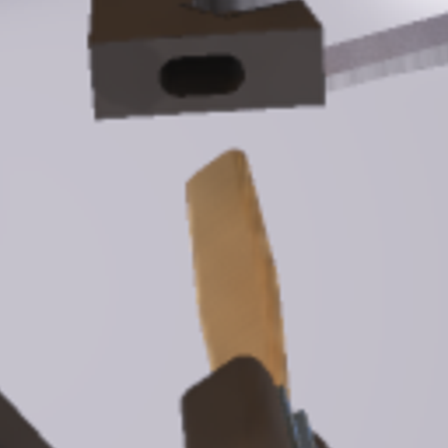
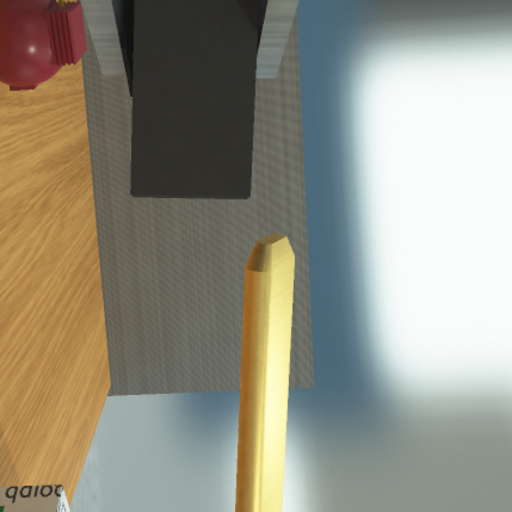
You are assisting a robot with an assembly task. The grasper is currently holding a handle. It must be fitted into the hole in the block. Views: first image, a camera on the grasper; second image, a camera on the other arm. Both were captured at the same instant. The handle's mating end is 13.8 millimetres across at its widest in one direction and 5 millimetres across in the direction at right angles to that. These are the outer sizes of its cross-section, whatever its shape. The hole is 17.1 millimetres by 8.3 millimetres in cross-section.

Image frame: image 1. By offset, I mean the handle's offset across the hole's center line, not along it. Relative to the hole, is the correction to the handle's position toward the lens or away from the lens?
Toward the lens

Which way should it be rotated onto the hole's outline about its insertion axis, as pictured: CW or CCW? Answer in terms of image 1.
CW

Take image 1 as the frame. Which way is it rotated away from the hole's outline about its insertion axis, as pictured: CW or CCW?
CCW

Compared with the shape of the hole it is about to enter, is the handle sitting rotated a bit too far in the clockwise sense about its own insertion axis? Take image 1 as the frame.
No
